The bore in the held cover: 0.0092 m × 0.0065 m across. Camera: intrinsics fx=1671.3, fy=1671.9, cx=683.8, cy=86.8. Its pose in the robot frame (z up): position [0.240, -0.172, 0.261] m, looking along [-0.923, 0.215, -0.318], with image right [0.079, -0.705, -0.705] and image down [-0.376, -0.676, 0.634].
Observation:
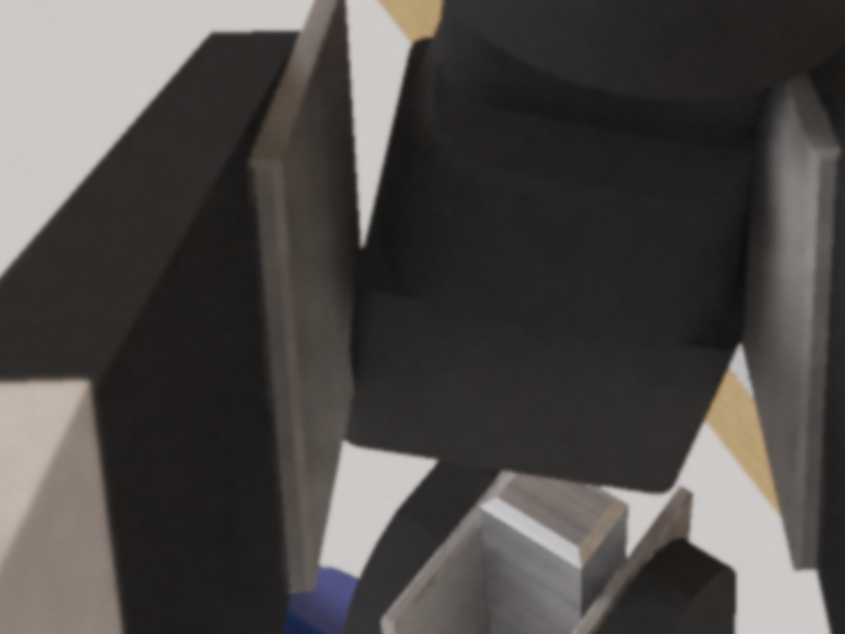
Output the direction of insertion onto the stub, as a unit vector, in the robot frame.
[-0.93, -0.28, 0.24]
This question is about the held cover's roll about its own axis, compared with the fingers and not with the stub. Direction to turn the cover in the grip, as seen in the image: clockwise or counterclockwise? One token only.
counterclockwise
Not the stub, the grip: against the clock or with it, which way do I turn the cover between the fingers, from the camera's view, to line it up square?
against
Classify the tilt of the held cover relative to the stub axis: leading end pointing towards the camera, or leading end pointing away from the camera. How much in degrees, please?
away, 5°
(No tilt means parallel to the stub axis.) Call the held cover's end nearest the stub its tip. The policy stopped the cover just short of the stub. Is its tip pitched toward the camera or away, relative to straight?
Its tip is pitched away from the camera.
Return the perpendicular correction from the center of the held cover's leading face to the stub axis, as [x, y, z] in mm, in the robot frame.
[-0.7, 0.3, -2.4]
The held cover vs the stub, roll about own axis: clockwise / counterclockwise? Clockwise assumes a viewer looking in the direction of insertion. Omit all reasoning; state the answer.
counterclockwise
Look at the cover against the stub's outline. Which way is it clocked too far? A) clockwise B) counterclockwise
B
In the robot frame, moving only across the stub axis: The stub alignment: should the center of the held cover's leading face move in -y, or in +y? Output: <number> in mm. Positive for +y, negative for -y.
0.3
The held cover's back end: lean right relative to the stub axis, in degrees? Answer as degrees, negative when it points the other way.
9
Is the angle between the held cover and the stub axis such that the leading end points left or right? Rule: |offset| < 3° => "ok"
left
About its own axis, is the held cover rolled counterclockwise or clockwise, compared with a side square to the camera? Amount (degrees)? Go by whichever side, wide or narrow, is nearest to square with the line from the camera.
counterclockwise, 6°
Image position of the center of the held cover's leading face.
[526, 346]
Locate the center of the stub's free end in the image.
[554, 499]
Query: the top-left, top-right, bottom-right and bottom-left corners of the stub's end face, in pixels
[532, 453], [612, 501], [577, 547], [496, 497]
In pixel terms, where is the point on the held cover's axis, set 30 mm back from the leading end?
[609, 36]
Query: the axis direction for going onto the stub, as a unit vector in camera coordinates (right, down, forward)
[-0.05, 0.69, 0.72]
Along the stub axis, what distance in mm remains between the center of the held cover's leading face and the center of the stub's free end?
22.0 mm
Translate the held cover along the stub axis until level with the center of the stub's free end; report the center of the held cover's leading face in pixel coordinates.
[532, 524]
